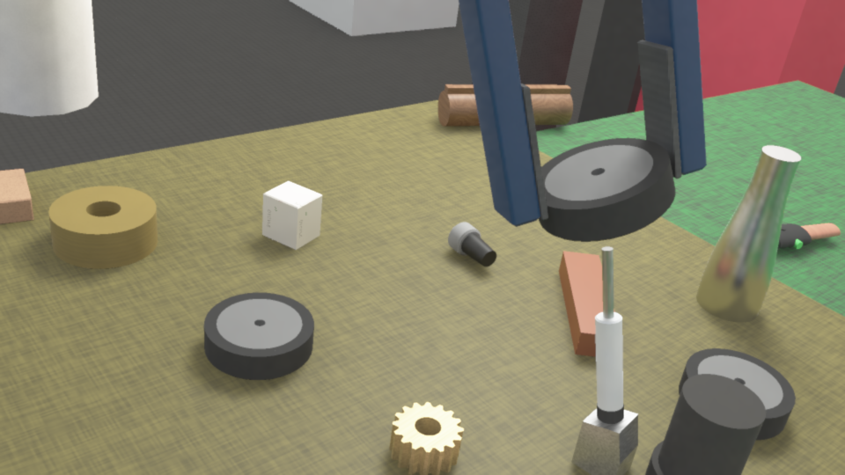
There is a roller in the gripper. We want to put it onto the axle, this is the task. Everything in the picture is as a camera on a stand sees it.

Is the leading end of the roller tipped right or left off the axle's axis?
right
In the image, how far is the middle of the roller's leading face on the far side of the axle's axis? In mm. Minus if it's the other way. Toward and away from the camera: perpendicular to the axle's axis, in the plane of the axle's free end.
-3
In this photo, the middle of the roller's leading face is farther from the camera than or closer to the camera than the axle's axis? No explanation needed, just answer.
closer
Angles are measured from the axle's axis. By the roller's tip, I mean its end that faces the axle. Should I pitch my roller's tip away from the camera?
No.
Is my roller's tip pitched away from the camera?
Yes.
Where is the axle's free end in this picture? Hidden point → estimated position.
(607, 248)
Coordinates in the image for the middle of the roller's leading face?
(605, 204)
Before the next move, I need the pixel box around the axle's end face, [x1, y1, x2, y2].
[601, 246, 613, 250]
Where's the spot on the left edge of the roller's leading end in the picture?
(539, 216)
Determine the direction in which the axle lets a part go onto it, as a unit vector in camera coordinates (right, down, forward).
[0.09, 0.94, 0.34]
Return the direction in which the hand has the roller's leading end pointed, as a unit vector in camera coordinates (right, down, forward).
[0.31, 0.82, 0.47]
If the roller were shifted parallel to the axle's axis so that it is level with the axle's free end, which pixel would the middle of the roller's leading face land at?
(606, 251)
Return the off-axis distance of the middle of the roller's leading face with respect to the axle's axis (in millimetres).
3 mm
